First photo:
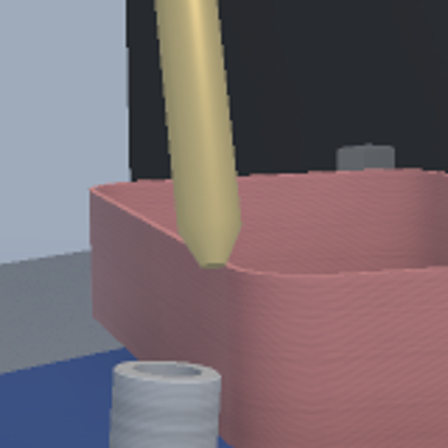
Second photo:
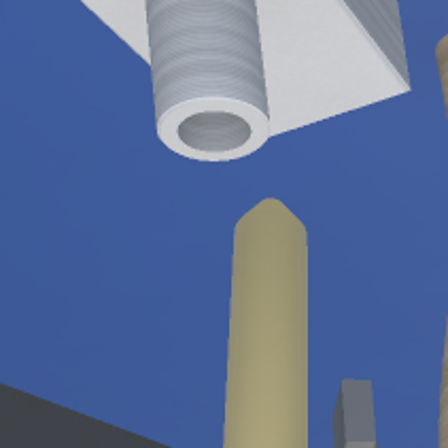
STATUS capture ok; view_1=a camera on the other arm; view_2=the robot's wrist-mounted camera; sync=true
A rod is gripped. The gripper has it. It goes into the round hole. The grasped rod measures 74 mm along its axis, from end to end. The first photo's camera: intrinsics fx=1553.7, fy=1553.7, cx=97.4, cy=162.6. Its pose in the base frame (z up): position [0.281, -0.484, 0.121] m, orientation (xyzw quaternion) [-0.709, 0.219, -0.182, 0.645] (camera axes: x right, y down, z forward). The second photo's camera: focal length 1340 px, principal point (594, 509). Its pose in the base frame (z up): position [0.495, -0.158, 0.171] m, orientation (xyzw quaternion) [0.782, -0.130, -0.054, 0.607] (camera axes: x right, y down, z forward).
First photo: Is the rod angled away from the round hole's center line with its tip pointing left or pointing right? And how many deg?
9 degrees right

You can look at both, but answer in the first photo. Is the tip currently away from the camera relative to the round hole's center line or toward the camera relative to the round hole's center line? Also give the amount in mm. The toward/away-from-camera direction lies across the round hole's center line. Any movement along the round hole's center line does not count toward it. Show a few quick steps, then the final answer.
The first photo: tip at (213, 265), round hole at (167, 369)
The second photo: tip at (271, 209), round hole at (214, 132)
Let g be the gap along the axis, d the offset away from the first photo's camera, and s the offset to the right in the first photo
s ≈ 5.7 mm
In the first photo it looks 15.4 mm out along the axis: 0.98 g + 0.18 d = 15.4
In the second photo it looks 10.2 mm out along the axis: 0.83 g - 0.54 d + 0.09 s = 10.2
Solving: g = 14.8 mm, d = 4.8 mm
So: 4.8 mm away

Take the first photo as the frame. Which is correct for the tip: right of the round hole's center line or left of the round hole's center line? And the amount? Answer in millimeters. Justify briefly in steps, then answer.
Tip at (213, 265), round hole at (167, 369)
Gap along the axis ≈ 14.8 mm
Pushed straight in, it lands at (207, 366)
Its miss has a component of 39.4 px right
Scale that way ≈ 6.97 px/mm
Offset = 39.4 / 6.97 = 5.7 mm
So: 5.7 mm right

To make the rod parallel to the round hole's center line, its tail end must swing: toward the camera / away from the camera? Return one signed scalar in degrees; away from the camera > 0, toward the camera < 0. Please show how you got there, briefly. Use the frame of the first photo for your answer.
If it were straight, the rod would be seen about 84° from end-on
It's seen about 104° from end-on
Its tail end leans 104 - 84 = 20° away from the camera, so its tip points toward the camera
So: -20
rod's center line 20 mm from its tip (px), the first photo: (200, 135)
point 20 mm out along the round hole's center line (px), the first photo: (176, 230)
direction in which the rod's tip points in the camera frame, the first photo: [0.08, 0.95, -0.31]
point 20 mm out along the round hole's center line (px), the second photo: (227, 260)
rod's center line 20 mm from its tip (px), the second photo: (269, 310)
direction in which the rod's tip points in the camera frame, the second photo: [-0.13, -0.77, 0.62]
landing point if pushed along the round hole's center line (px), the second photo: (260, 114)
